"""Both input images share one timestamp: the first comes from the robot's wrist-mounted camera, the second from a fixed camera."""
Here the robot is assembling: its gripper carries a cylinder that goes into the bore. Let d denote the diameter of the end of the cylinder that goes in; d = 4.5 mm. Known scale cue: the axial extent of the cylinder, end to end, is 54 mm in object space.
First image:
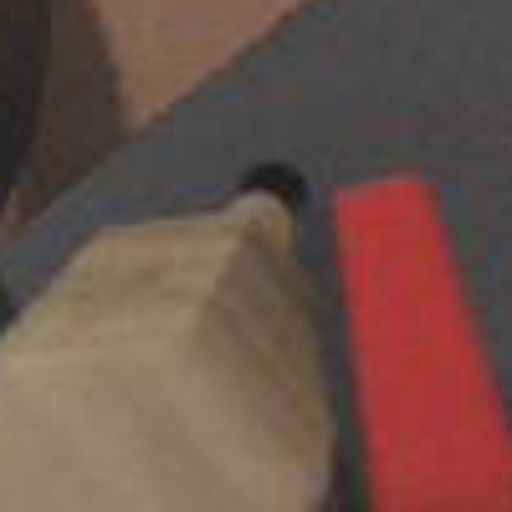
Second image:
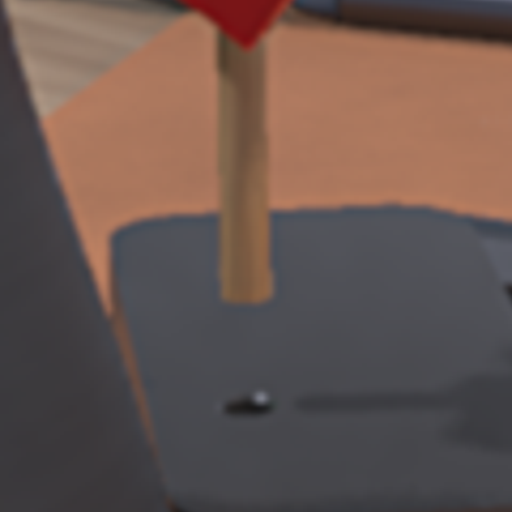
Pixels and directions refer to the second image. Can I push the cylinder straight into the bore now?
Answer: Yes. It's lined up and straight, so guide it straight in.
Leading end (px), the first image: [257, 227]
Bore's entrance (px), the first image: [272, 196]
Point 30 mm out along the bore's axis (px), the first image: [222, 296]
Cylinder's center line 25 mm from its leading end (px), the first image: [211, 323]
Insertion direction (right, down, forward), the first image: [0.01, -0.04, 1.00]
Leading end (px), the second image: [245, 295]
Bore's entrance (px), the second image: [247, 405]
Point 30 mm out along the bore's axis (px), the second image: [241, 96]
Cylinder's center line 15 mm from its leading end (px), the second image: [242, 139]
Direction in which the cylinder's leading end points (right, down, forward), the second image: [-0.05, 0.94, 0.34]
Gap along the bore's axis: 10.9 mm
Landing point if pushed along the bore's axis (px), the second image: [248, 405]
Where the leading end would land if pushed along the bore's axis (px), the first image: [272, 196]
